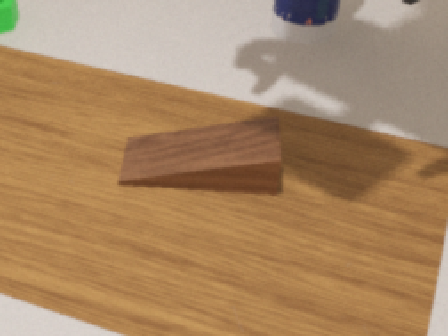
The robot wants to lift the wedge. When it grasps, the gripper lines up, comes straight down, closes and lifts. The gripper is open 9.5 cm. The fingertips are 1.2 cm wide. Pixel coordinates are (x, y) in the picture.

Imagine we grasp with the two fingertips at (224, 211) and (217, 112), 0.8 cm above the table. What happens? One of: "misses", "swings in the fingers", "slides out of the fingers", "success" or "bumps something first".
success
